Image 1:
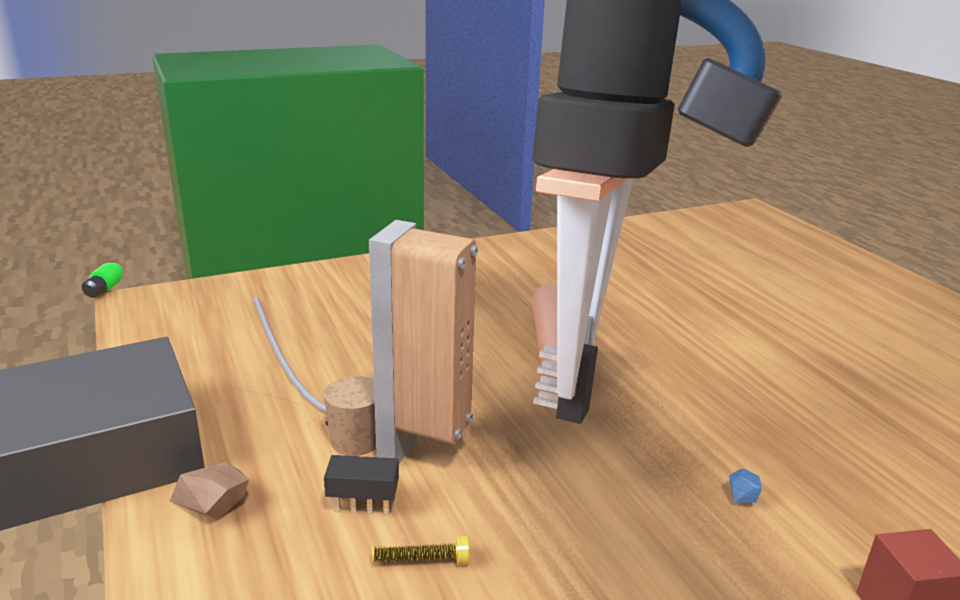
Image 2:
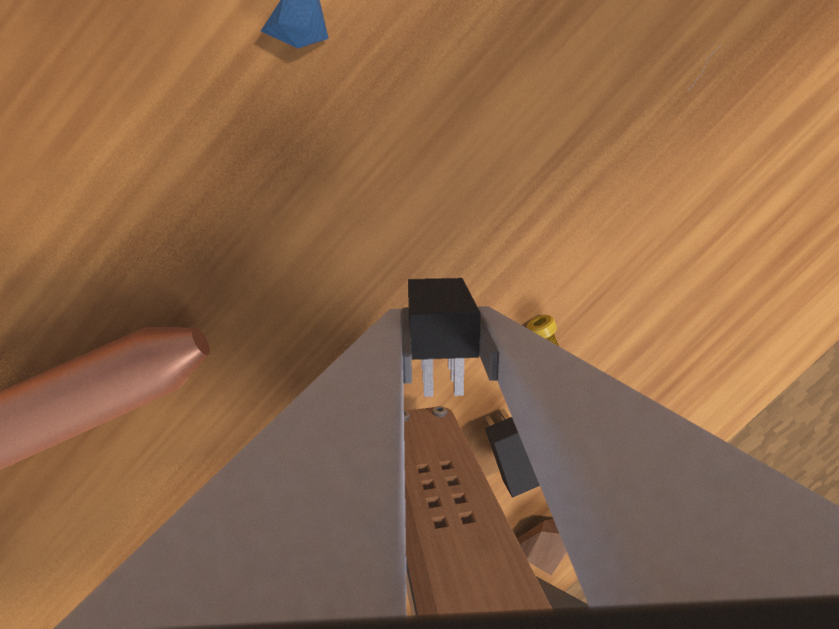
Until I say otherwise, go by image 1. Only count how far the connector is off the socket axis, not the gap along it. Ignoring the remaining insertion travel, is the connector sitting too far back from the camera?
Yes.

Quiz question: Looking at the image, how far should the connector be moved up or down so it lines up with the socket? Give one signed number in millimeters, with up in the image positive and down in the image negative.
+4 mm

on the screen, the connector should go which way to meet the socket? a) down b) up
b
